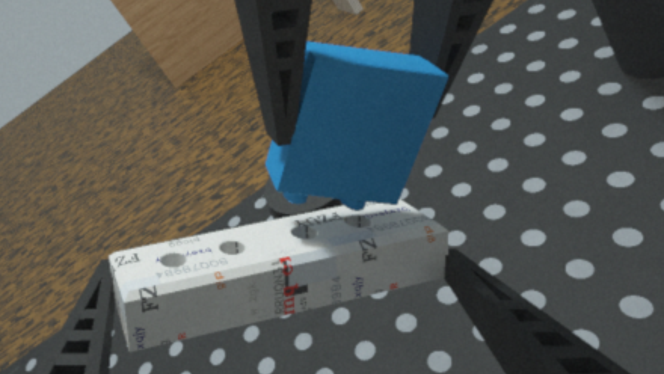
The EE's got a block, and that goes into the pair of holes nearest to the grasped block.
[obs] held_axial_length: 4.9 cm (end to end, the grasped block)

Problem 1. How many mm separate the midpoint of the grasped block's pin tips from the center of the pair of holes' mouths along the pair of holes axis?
8.0 mm
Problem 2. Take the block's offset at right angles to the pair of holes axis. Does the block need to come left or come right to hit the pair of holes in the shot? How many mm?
Right, 2.2 mm
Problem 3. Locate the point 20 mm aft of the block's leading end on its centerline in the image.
(341, 146)
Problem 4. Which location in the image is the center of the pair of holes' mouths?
(331, 226)
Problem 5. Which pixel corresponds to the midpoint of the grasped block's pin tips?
(323, 201)
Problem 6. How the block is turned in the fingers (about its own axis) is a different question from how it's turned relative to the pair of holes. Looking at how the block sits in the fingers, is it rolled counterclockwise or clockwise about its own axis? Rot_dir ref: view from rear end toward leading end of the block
Clockwise
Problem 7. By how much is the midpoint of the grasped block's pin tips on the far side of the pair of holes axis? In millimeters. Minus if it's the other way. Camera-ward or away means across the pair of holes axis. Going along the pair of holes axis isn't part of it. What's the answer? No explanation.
0.6
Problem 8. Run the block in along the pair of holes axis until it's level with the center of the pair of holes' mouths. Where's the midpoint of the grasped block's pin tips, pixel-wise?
(323, 224)
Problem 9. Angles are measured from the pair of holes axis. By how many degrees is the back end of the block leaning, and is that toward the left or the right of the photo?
16°, toward the right.
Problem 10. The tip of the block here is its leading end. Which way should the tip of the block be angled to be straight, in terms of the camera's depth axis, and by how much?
Toward the camera, 5°
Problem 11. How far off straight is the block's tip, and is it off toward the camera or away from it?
5°, away from the camera
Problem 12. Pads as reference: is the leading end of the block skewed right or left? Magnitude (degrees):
Left, 11°
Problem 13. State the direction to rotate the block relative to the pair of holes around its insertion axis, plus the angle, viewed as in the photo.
counterclockwise, 11°
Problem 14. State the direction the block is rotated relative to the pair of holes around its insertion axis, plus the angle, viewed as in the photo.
clockwise, 11°
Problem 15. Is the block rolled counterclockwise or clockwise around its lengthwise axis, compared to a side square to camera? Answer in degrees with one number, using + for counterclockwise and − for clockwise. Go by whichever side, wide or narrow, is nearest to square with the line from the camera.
28
